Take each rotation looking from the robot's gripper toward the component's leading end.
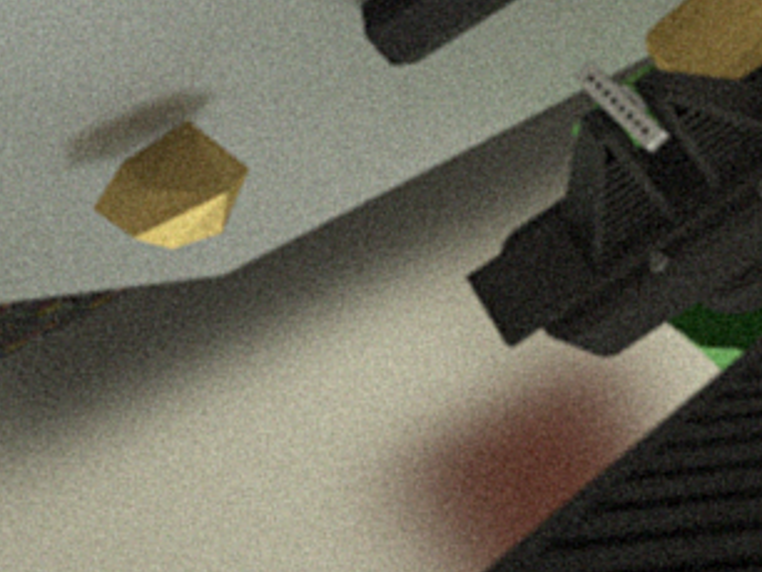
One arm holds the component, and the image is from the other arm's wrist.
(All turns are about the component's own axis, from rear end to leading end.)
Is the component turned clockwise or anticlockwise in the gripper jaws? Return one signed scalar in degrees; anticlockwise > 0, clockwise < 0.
-12
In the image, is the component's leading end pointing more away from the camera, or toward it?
Toward
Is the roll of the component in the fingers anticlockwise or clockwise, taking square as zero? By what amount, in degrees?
12° clockwise
